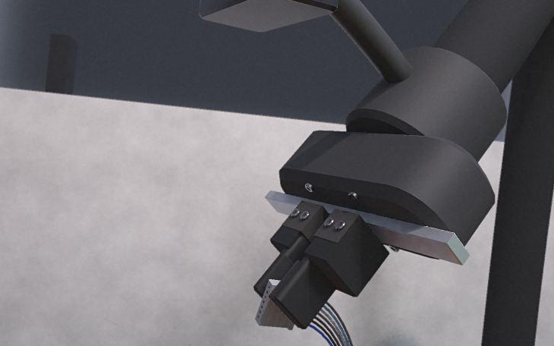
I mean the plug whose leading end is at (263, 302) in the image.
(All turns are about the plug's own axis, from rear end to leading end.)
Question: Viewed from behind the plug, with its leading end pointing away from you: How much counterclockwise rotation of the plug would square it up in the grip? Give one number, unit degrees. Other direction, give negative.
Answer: -17.0
